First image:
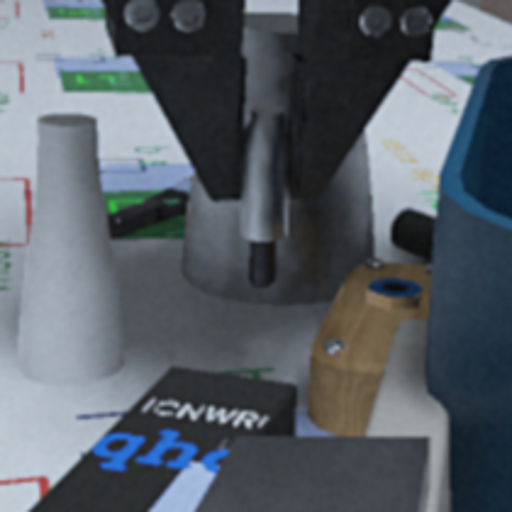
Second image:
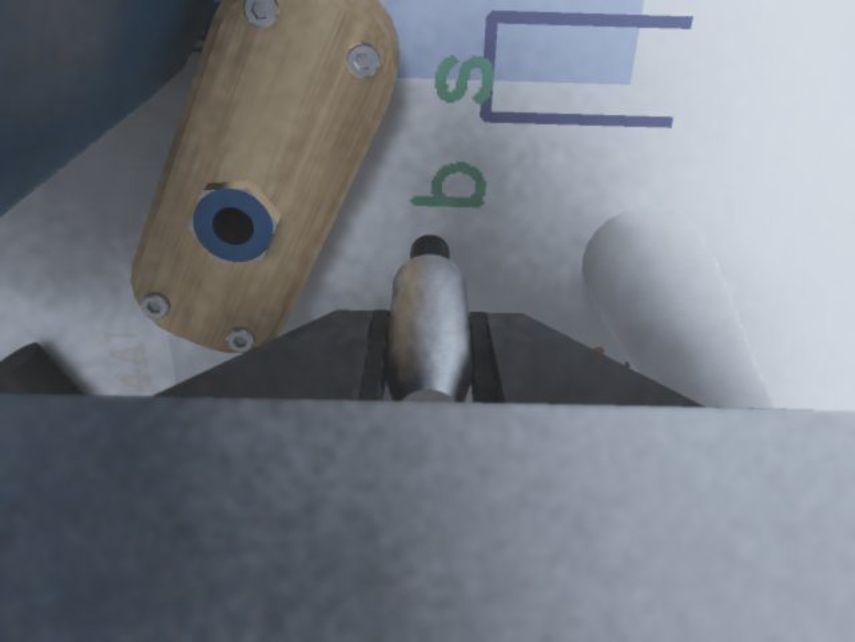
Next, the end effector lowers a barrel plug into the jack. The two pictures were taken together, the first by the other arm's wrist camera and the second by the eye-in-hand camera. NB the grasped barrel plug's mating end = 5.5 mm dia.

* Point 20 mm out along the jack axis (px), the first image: [401, 198]
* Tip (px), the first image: [262, 284]
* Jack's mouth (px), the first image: [395, 287]

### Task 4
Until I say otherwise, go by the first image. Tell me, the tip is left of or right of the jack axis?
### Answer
Left

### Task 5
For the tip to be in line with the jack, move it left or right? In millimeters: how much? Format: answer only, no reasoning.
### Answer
28 mm right

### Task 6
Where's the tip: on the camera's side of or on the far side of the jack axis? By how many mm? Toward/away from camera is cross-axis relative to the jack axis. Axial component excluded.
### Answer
5 mm to the camera's side

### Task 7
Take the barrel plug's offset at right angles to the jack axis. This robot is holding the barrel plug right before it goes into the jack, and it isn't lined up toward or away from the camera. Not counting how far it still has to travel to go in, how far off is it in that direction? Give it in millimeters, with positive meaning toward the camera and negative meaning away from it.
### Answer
+5 mm
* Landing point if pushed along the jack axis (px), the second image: [430, 244]
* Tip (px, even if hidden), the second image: [429, 249]
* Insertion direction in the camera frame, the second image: [0.01, -0.51, 0.86]
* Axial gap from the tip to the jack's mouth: 2 mm
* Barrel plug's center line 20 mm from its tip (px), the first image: [264, 191]
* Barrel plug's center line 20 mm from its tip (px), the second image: [429, 324]
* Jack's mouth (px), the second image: [233, 226]

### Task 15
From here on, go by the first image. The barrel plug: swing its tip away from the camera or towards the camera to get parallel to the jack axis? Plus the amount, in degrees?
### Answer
0°
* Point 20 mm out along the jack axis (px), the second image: [193, 295]
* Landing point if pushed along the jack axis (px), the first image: [262, 291]
